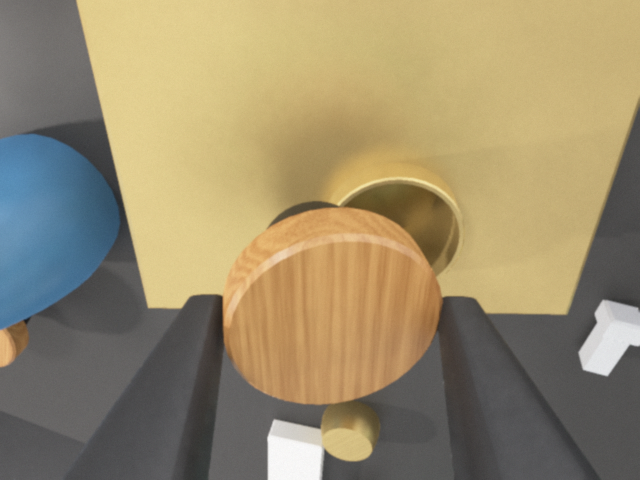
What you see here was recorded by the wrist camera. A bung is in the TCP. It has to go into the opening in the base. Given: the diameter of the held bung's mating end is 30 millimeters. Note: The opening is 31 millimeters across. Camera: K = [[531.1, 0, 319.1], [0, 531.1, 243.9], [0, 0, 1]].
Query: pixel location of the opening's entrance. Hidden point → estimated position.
[393, 241]
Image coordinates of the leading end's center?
[312, 246]
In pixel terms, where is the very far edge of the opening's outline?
[394, 291]
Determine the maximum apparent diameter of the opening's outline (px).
130 px
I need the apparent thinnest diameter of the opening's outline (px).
107 px
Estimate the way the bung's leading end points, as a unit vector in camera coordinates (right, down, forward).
[-0.17, -0.54, 0.83]
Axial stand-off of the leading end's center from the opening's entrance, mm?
3.5 mm
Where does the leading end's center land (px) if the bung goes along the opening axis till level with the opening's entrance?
[313, 238]
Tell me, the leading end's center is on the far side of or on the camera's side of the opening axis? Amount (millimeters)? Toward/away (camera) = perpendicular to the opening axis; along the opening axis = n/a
Camera's side, 2.2 mm
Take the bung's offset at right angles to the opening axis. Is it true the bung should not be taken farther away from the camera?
No
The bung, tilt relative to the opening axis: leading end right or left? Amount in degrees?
Left, 11°
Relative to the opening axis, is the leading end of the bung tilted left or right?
Left
